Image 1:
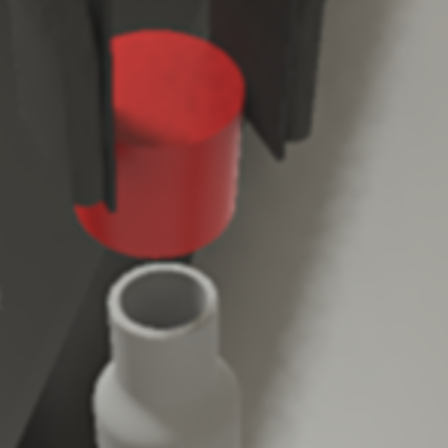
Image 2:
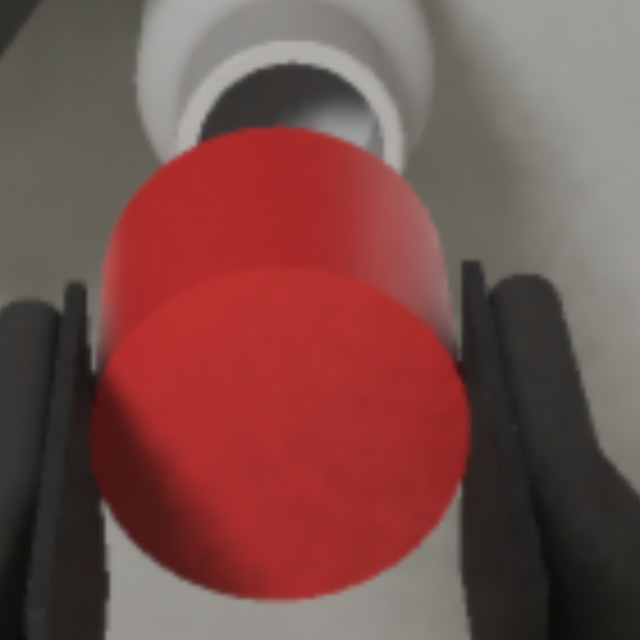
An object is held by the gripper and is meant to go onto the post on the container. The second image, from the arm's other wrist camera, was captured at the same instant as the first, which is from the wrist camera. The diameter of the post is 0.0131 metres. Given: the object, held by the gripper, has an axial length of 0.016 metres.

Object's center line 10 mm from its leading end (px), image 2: (276,377)
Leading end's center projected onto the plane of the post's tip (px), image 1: (160,312)
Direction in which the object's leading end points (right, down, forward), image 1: [-0.01, 0.62, 0.78]
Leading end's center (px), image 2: (272,286)
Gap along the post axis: 17 mm
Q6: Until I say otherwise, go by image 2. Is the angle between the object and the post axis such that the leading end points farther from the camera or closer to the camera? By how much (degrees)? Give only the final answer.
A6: 7° closer
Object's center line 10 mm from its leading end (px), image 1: (156,133)
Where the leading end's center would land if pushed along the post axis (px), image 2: (269,190)
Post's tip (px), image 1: (163,299)
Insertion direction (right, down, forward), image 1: [0.04, 0.71, 0.71]
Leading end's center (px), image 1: (154,200)
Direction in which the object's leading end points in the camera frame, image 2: [0.04, -0.58, 0.82]
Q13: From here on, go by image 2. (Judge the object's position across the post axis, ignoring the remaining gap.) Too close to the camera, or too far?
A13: Too far.
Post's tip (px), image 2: (290,156)
